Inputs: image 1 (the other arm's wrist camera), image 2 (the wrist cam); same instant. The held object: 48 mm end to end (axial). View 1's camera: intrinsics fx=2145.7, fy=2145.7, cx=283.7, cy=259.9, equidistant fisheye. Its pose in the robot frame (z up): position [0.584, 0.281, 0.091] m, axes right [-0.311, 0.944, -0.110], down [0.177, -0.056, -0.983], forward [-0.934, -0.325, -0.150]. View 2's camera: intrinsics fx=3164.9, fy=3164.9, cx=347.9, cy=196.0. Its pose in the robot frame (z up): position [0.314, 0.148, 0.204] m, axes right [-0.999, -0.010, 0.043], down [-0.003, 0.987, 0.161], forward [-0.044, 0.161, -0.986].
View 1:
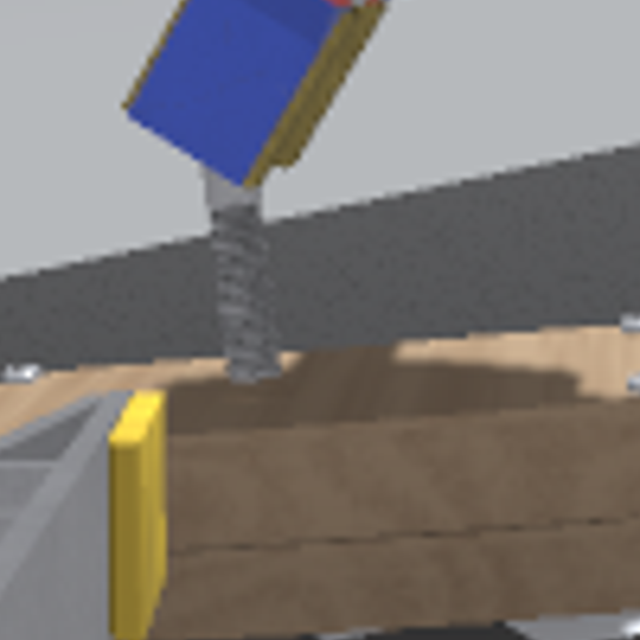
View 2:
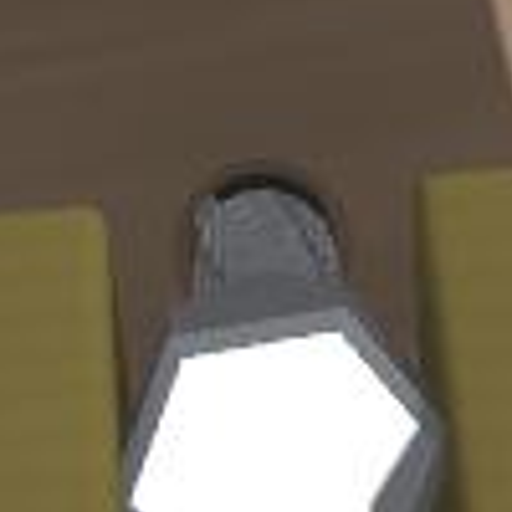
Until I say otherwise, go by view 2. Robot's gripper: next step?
It's lined up and straight, so slide it straight in.
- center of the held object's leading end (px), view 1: (254, 375)
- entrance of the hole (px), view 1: (256, 394)
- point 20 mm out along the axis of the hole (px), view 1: (239, 252)
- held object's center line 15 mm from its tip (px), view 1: (242, 268)
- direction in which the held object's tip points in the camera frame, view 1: [0.11, 0.98, 0.15]
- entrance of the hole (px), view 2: (263, 248)
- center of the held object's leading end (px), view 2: (264, 258)
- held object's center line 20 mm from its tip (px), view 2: (270, 331)
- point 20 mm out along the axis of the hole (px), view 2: (269, 319)
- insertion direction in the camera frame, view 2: [-0.04, -0.16, 0.99]
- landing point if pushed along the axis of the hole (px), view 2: (263, 249)
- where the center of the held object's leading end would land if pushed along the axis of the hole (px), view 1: (256, 394)
